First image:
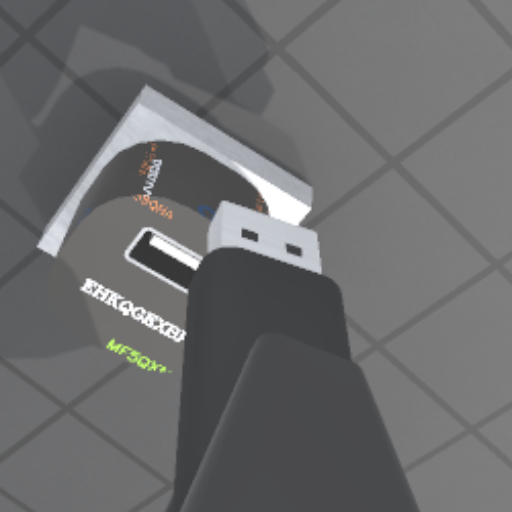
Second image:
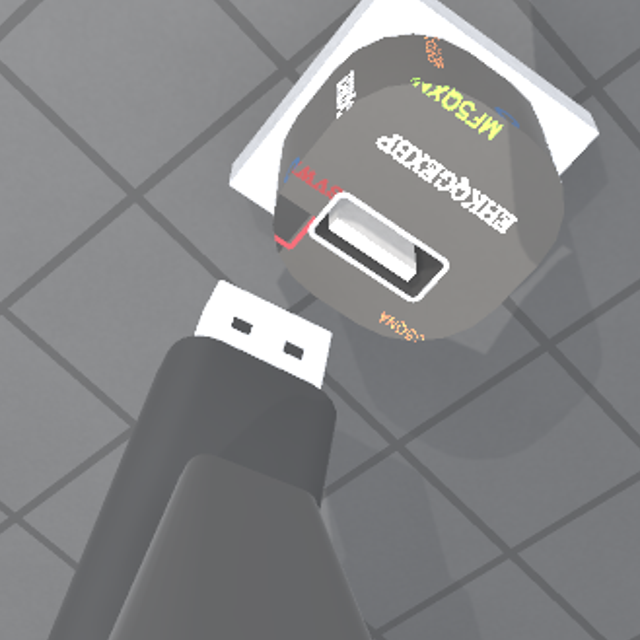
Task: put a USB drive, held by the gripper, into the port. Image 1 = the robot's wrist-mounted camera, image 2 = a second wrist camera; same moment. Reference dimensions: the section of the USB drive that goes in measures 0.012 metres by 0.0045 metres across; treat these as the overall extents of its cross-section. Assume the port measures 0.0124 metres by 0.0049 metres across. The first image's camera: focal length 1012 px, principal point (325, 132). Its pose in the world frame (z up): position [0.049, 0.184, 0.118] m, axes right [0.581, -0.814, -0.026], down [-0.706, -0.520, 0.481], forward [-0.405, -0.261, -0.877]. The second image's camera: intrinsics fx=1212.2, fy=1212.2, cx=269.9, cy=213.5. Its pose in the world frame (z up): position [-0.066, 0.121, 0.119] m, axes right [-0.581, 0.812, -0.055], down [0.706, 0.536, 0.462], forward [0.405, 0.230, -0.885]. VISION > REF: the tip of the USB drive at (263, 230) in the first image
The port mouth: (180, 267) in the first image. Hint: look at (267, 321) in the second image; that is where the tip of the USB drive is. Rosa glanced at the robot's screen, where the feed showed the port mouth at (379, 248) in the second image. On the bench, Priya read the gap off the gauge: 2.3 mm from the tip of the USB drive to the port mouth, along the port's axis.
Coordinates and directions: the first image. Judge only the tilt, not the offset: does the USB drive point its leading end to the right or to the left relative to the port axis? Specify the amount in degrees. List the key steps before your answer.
Leading end at (263, 230)
10 mm back along its center line: (265, 281)
If it were straight, that would be at (255, 282)
The difference has a component of 9.1 px to the right
At about 9.27 px/mm, that's 9.1 / 9.27 = 1.0 mm
Its back end leans asin(1.0 / 10) = 6° that way, so its leading end points to the left
=> left, 6 deg
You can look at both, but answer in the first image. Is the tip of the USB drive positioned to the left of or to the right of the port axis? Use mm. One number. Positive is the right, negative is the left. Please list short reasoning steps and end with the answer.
Leading end at (263, 230), port at (180, 267)
Gap along the axis ≈ 2.3 mm
Pushed straight in, it lands at (264, 219)
Its miss has a component of 72.8 px to the right
Scale that way ≈ 8.33 px/mm
Offset = 72.8 / 8.33 = 8.7 mm
=> 8.7
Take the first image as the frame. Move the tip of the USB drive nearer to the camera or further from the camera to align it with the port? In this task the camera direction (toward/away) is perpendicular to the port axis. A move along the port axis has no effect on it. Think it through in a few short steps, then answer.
The first image: leading end at (263, 230), port at (180, 267)
The second image: leading end at (267, 321), port at (379, 248)
Let g be the gap along the axis, d the offset away from the first image's camera, and s the offset to the right in the first image
s ≈ 8.7 mm
In the first image it looks -6.3 mm out along the axis: 0.61 g + 0.79 d - 0.05 s = -6.3
In the second image it looks 6.6 mm out along the axis: 0.49 g - 0.83 d - 0.26 s = 6.6
Solving: g = 2.4 mm, d = -9.3 mm
=> further
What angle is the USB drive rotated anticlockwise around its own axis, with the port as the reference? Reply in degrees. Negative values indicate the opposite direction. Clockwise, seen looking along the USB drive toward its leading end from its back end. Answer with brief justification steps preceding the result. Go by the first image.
Across its leading end, its midline runs from (214, 214) to (309, 246)
Matched to the port, that would run from (219, 206) to (305, 253)
So it's rolled about 11° anticlockwise
=> 11
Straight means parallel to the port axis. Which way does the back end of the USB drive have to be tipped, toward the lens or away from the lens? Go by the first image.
Away from the lens
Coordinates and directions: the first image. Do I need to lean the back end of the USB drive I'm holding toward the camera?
No.
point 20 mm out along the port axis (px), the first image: (151, 381)
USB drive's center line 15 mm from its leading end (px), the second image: (239, 417)
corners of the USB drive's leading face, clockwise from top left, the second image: (220, 277), (333, 331), (313, 364), (202, 312)
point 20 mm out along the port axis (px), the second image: (385, 369)
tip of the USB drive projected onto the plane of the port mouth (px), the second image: (268, 309)
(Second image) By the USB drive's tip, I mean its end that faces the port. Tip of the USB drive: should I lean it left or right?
Left.
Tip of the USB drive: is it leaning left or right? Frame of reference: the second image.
Right.
